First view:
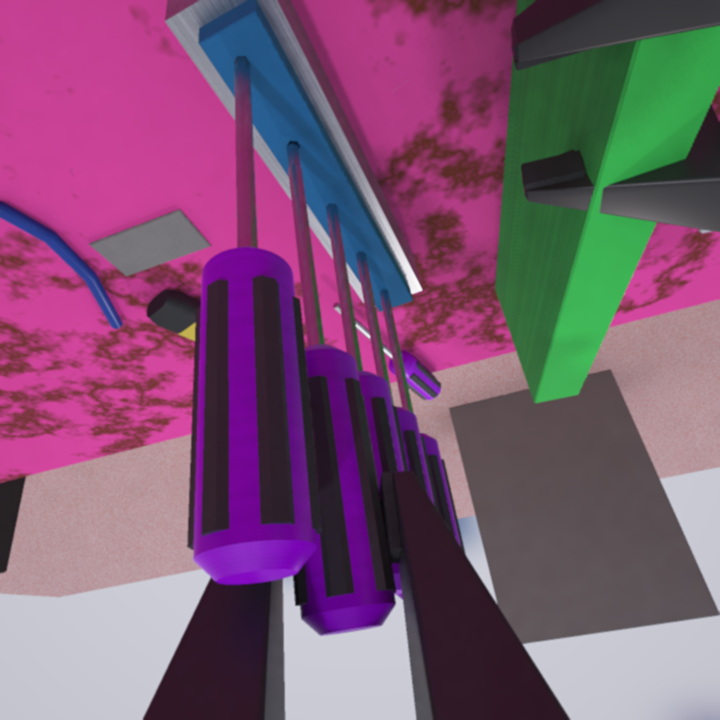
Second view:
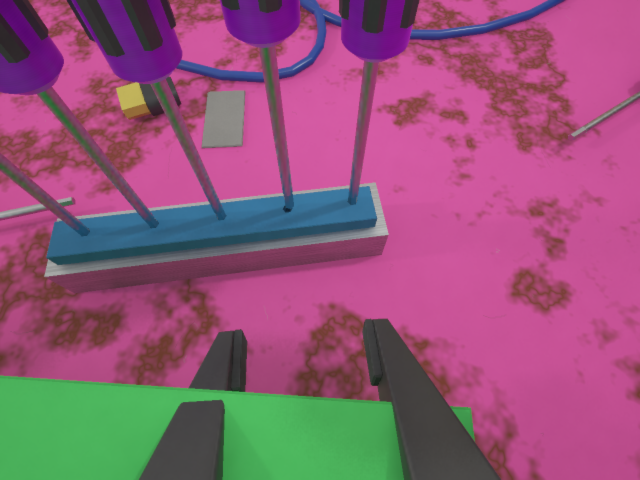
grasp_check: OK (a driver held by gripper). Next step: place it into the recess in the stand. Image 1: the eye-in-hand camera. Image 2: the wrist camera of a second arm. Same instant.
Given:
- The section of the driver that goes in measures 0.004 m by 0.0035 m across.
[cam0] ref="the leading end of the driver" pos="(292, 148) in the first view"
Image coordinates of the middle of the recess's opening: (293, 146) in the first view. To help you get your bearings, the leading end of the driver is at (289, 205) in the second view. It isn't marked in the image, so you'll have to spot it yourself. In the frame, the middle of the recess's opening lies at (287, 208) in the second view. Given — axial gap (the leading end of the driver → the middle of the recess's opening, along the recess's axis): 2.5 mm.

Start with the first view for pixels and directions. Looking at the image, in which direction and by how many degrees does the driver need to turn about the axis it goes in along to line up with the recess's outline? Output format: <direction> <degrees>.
counterclockwise 23
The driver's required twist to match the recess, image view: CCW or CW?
CCW
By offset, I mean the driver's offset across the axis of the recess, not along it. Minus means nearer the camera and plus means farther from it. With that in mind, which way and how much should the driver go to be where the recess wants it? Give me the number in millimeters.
+1.0 mm
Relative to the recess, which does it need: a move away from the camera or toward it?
away
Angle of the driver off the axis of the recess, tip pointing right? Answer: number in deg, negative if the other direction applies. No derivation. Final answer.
-1
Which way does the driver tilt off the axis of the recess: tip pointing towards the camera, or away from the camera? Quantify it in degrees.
0 degrees
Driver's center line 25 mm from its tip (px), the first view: (299, 205)
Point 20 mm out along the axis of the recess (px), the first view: (298, 190)
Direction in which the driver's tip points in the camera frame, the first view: [-0.14, -0.85, 0.50]
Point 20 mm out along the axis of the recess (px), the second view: (283, 180)
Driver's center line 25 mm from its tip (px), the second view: (284, 167)
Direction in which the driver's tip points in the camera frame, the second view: [0.00, 0.44, 0.90]
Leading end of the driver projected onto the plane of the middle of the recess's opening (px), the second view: (290, 208)
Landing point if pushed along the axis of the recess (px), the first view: (291, 143)
